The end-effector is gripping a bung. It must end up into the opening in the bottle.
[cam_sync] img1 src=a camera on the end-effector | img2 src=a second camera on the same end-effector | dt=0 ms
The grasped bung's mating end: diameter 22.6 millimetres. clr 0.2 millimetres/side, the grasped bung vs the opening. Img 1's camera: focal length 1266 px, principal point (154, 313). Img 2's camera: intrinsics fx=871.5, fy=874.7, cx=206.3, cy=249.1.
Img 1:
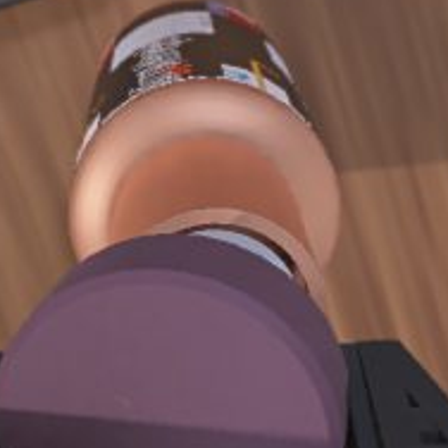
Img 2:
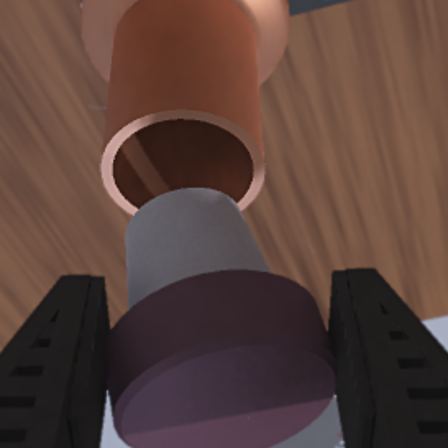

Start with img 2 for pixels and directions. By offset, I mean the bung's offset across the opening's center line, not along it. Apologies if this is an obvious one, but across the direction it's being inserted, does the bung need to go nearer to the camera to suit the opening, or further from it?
nearer

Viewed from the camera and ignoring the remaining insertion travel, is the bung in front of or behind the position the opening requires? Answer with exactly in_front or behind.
behind

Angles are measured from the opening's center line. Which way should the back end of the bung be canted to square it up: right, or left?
It should be canted left.

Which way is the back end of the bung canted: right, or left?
It's canted right.
